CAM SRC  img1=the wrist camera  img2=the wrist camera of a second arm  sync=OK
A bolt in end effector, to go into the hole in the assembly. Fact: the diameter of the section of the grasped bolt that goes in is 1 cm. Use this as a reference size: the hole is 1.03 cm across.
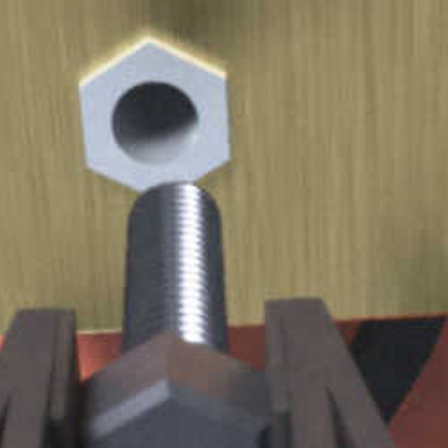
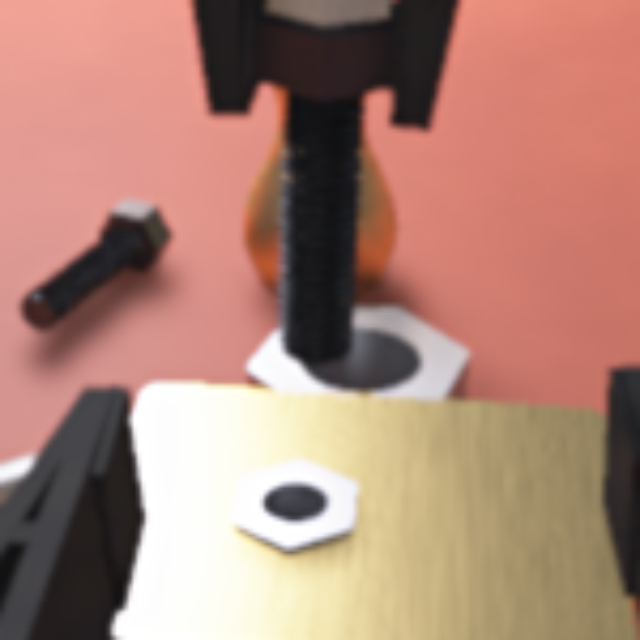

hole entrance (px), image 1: [155, 123]
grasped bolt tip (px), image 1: [174, 222]
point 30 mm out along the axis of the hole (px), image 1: [145, 233]
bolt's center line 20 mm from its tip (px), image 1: [174, 316]
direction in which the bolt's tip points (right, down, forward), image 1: [0.00, -0.56, 0.83]
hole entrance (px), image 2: [294, 501]
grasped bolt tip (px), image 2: [315, 348]
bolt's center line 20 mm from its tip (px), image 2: [320, 211]
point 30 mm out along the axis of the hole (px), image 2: [294, 318]
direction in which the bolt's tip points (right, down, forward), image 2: [-0.05, 0.76, 0.64]
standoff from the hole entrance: 26.1 mm
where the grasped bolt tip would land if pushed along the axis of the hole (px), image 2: [314, 506]
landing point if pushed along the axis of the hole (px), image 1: [179, 128]

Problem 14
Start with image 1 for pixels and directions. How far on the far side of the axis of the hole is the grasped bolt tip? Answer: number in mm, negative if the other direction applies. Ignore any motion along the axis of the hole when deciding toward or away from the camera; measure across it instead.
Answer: 0.3

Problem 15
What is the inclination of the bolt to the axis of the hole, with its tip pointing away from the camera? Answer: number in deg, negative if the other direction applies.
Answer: -1

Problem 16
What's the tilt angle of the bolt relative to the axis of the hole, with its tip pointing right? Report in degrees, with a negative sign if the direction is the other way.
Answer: -1

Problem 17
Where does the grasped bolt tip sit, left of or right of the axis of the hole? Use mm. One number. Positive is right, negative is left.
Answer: 2.9
